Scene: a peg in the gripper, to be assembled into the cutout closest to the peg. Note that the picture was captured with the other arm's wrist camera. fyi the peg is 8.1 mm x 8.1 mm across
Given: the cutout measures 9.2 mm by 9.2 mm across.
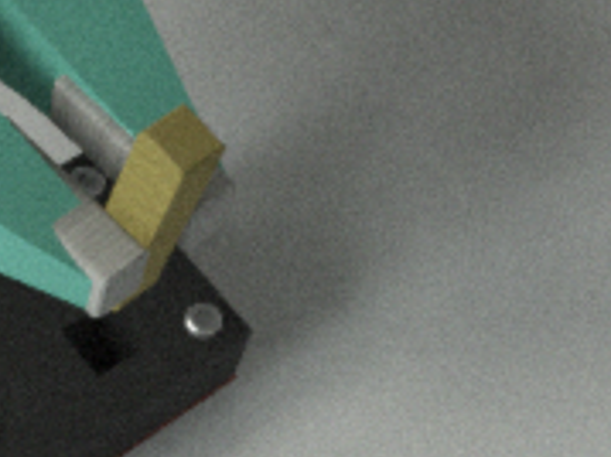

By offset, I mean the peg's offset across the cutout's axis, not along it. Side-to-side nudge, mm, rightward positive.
0.8 mm
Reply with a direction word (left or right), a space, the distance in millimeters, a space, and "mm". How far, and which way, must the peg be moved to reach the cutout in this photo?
right 0.8 mm
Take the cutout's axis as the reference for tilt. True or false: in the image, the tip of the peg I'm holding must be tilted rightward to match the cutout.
True
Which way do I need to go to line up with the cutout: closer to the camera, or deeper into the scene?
Closer to the camera.
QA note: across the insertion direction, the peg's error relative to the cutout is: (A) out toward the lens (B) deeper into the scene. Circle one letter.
B
